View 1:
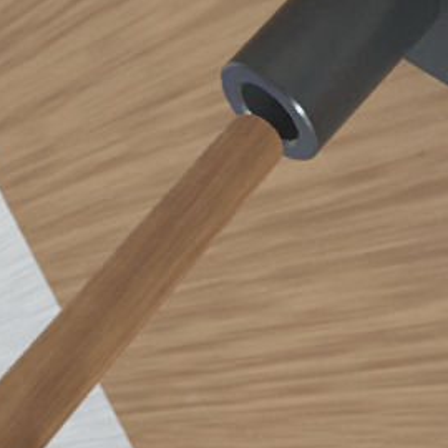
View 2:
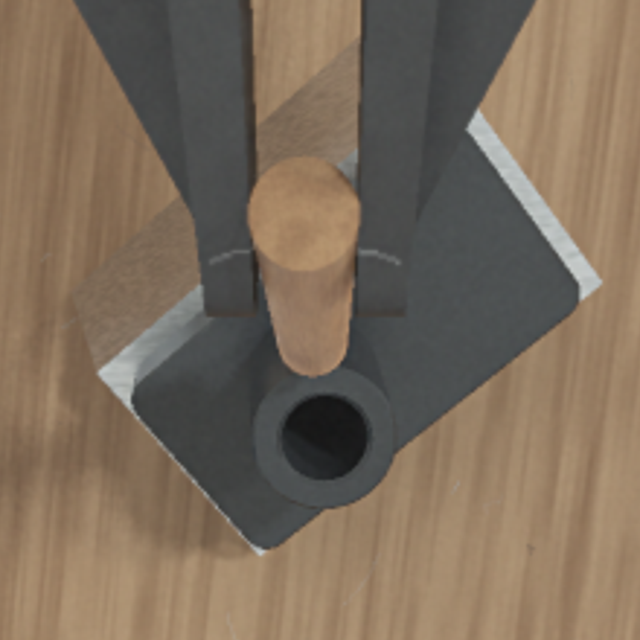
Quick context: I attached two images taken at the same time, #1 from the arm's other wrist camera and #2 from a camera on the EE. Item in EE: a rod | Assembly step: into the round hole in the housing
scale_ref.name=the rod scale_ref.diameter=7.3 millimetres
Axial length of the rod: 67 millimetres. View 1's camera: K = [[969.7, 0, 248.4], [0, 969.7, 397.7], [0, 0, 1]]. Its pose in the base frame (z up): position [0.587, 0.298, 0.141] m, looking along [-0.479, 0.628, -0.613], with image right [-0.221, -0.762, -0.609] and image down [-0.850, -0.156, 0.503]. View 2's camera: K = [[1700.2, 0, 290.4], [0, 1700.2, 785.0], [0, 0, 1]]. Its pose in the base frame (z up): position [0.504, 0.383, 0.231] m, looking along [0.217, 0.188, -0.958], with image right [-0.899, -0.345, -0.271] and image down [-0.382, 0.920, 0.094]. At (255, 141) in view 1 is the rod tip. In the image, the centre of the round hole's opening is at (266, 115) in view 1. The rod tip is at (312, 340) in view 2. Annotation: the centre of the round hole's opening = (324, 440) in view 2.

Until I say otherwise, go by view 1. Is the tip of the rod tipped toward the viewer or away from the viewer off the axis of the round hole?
away

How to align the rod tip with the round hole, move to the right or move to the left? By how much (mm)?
left, 1.1 mm

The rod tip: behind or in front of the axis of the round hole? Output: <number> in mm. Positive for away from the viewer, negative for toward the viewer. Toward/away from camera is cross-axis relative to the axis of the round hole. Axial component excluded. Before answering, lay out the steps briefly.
View 1: tip at (255, 141), round hole at (266, 115)
View 2: tip at (312, 340), round hole at (324, 440)
Let g be the gap along the axis, d the offset away from view 1's camera, and s the offset to the right in view 1
s ≈ 1.1 mm
In view 1 it looks 3.0 mm out along the axis: 0.92 g + 0.4 d = 3.0
In view 2 it looks -10.3 mm out along the axis: 0.29 g + 0.96 d - 0.04 s = -10.3
Solving: g = 9.1 mm, d = -13.4 mm
Answer: -13.4

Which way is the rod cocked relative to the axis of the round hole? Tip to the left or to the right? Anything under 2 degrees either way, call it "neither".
neither
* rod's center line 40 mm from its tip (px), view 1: (52, 378)
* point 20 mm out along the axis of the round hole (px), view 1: (167, 222)
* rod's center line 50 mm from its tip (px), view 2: (306, 257)
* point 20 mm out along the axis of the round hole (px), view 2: (334, 496)
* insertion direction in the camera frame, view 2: [-0.03, -0.47, 0.88]
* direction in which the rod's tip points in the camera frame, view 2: [0.02, -0.13, 0.99]
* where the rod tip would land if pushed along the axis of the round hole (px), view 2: (308, 320)
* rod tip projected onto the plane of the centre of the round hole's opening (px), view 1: (305, 87)

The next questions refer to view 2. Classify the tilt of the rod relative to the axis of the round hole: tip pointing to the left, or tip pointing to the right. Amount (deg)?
right, 3 degrees
